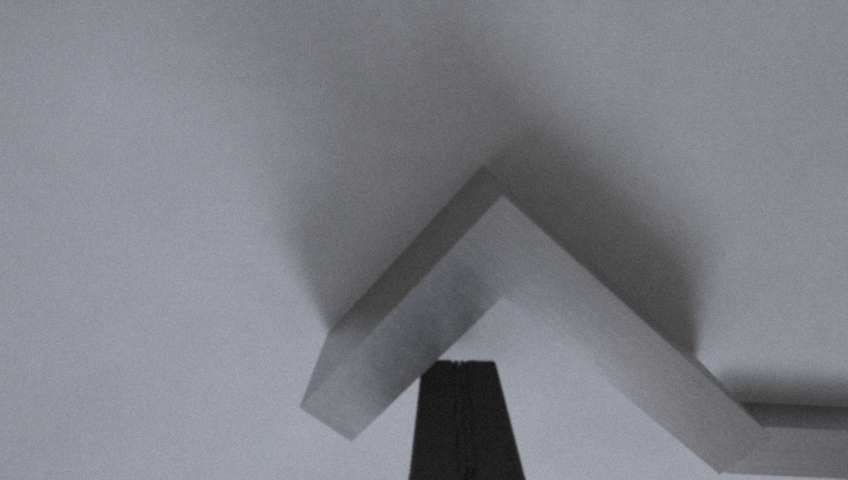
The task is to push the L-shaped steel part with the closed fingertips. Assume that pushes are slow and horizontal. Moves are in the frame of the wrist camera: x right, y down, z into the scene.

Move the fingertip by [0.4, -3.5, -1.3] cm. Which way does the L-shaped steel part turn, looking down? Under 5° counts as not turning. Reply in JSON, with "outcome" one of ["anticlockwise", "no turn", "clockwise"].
{"outcome": "clockwise"}

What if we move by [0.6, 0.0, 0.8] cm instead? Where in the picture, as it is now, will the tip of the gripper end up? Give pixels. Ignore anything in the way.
[474, 378]

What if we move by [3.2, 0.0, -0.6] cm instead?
[590, 395]

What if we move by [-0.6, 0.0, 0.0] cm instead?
[433, 387]

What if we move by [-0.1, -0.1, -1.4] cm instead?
[454, 402]
